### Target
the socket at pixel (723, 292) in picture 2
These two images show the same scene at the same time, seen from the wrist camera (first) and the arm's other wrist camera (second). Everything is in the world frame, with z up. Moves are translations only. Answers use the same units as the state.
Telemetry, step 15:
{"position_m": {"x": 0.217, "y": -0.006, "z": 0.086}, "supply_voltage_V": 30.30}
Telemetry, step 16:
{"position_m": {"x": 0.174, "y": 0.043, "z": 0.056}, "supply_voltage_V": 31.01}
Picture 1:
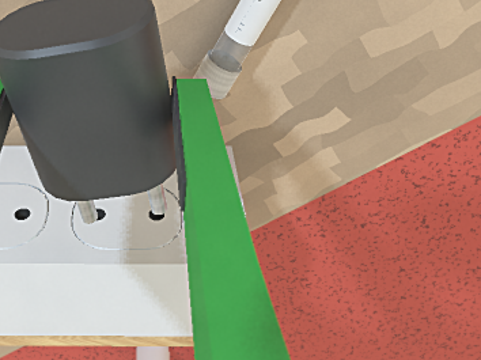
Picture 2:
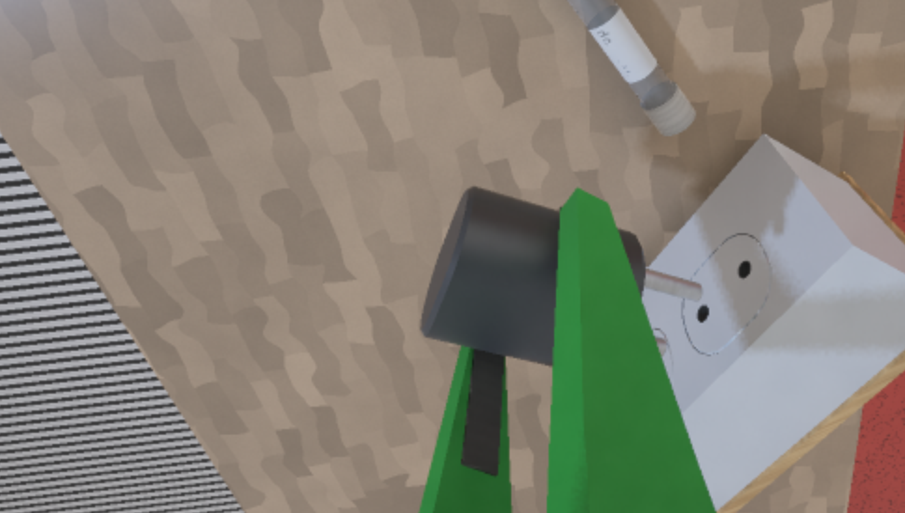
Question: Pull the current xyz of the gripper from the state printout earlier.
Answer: {"x": 0.174, "y": 0.043, "z": 0.056}
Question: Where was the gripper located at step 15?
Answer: {"x": 0.217, "y": -0.006, "z": 0.086}
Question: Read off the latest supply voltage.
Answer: 31.01 V
